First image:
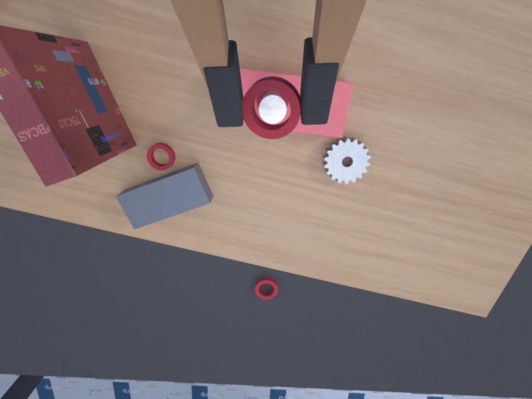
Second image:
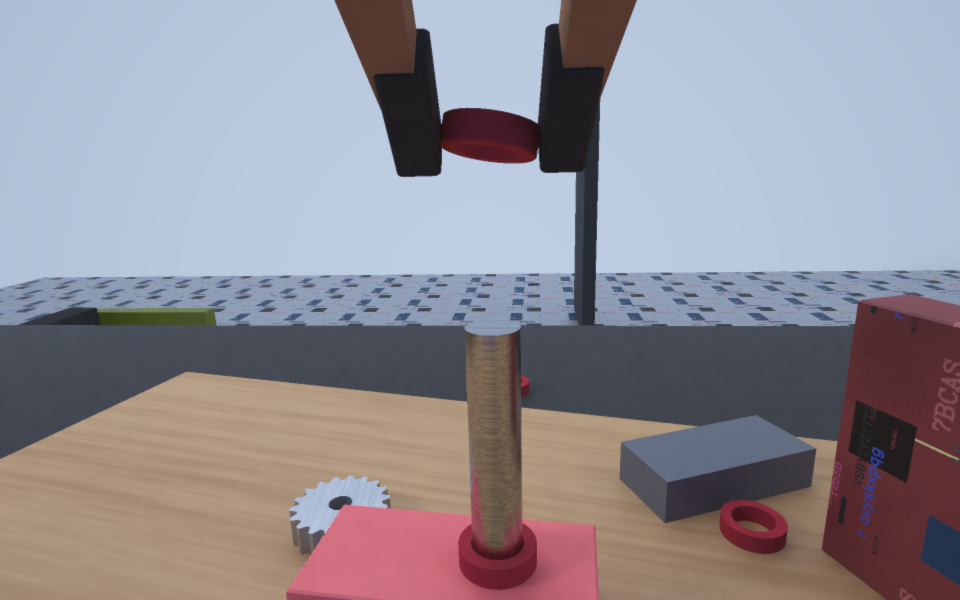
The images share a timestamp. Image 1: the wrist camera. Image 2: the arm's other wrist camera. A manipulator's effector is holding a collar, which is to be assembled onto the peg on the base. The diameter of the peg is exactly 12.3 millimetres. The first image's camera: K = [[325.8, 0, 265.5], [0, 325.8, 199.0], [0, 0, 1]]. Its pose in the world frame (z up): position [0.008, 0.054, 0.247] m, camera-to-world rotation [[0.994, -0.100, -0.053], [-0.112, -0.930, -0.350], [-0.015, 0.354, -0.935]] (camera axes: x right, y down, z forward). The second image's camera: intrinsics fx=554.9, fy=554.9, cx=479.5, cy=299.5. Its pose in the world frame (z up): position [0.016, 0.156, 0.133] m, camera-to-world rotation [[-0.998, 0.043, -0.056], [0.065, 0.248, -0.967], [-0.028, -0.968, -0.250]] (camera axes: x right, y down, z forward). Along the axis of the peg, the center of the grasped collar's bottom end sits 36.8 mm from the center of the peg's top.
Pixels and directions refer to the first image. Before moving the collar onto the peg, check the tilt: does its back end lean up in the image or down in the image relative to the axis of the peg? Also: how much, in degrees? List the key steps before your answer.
Leading end at (273, 106)
10 mm back along its center line: (268, 115)
If it were straight, that would be at (273, 108)
The difference has a component of 6.5 px down in the image
At about 3.35 px/mm, that's 6.5 / 3.35 = 1.9 mm
Its back end leans asin(1.9 / 10) = 11° that way, so its leading end points up in the image
Answer: down, 11 deg
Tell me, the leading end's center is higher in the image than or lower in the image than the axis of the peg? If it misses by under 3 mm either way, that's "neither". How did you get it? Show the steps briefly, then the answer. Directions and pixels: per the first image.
Leading end at (273, 106), peg at (272, 109)
Gap along the axis ≈ 36.8 mm
Pushed straight on, it lands at (272, 98)
Its miss has a component of 10.7 px up in the image
Scale that way ≈ 2.35 px/mm
Offset = 10.7 / 2.35 = 4.6 mm
Answer: higher
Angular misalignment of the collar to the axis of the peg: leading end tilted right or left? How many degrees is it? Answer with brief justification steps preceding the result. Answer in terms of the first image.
Leading end at (273, 106)
10 mm back along its center line: (268, 115)
If it were straight, that would be at (273, 108)
The difference has a component of 5.0 px left
At about 3.25 px/mm, that's 5.0 / 3.25 = 1.5 mm
Its back end leans asin(1.5 / 10) = 9° that way, so its leading end points right
Answer: right, 9 deg
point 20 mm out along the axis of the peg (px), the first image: (272, 114)
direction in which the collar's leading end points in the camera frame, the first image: [0.17, -0.52, 0.83]
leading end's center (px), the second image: (487, 152)
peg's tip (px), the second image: (492, 326)
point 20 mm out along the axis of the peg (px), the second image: (490, 235)
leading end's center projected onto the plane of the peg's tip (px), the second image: (491, 333)
